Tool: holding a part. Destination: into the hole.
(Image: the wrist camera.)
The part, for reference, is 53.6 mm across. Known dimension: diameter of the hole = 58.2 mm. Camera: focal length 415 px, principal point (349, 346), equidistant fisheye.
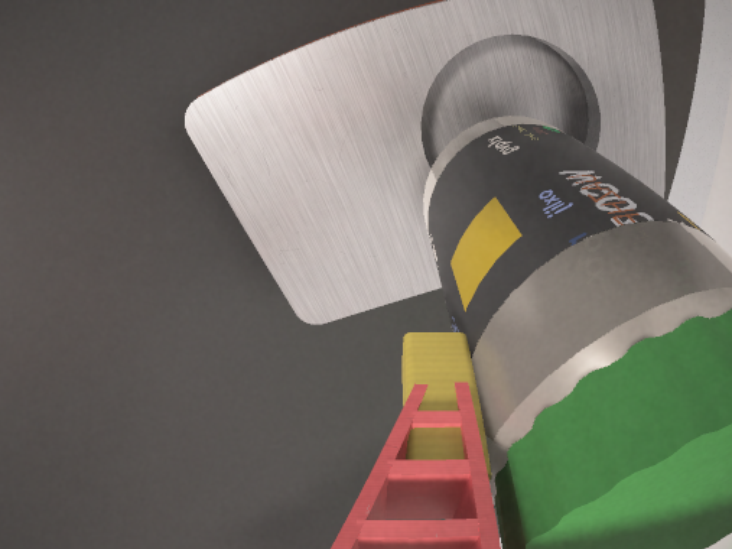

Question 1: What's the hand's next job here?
Tilt the part's rear end 4° to the right and 3° toward the bottom of the picture, pivoting on its leading end. Move the part 21 mm toward the top of the picture. Then guide it straight in.
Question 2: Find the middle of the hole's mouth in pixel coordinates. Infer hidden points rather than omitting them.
(517, 130)
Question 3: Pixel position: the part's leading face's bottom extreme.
(495, 271)
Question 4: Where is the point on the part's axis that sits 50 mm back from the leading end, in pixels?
(576, 297)
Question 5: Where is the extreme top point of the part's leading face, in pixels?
(523, 122)
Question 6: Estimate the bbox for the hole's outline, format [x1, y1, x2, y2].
[421, 34, 600, 215]
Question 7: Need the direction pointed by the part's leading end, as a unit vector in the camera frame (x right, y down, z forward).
[0.04, -0.66, 0.75]
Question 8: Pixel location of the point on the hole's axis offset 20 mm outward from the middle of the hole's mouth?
(545, 151)
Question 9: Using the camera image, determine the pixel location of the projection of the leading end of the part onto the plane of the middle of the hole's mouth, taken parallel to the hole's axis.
(502, 192)
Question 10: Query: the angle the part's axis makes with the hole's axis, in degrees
5°
